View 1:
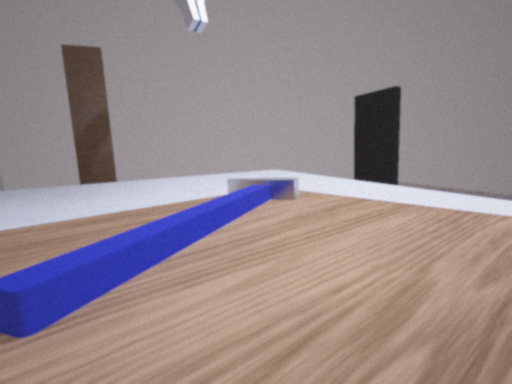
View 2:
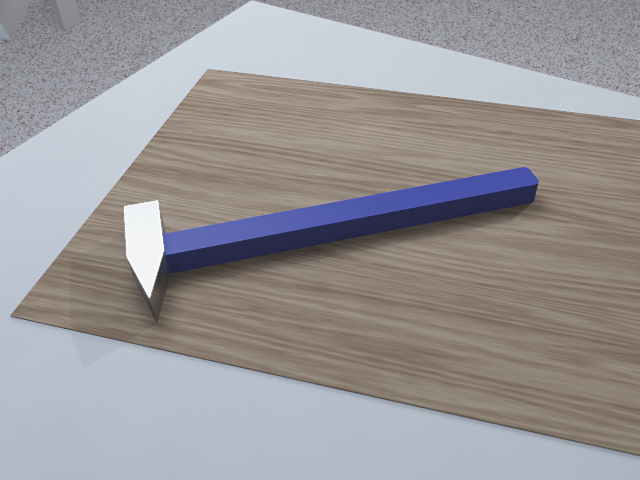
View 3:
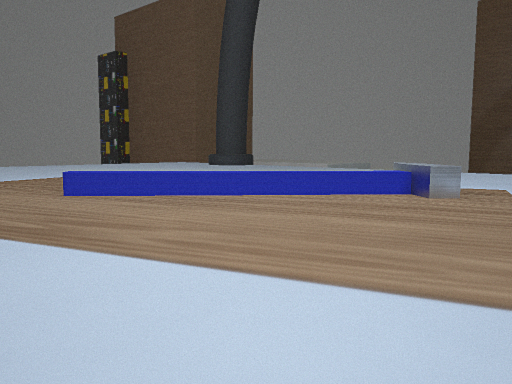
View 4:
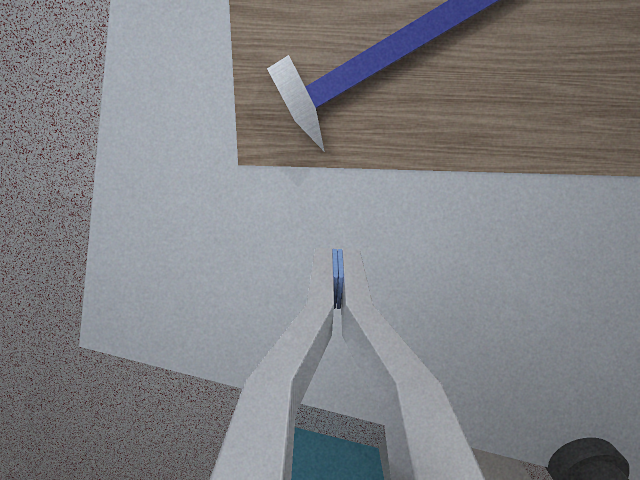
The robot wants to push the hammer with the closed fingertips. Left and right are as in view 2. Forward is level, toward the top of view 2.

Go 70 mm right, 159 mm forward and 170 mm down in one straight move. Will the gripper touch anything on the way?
No
